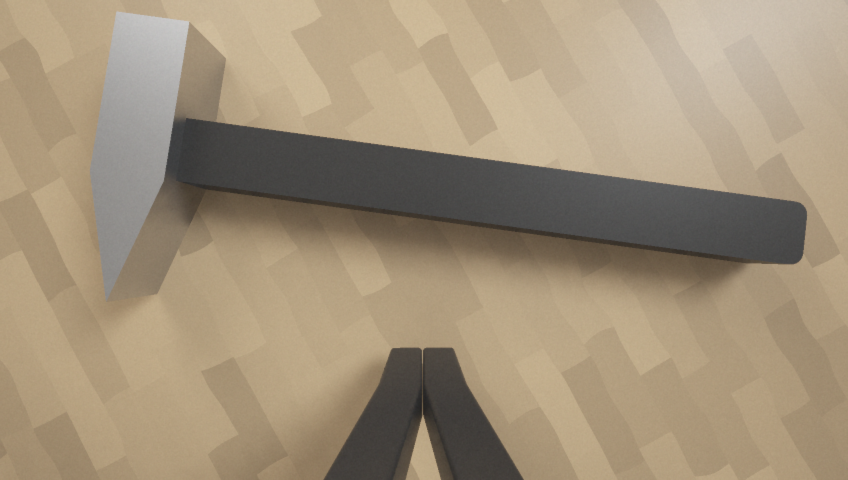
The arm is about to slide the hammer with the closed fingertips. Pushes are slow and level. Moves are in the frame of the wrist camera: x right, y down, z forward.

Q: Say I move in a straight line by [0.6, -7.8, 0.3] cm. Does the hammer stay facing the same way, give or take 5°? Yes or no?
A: No
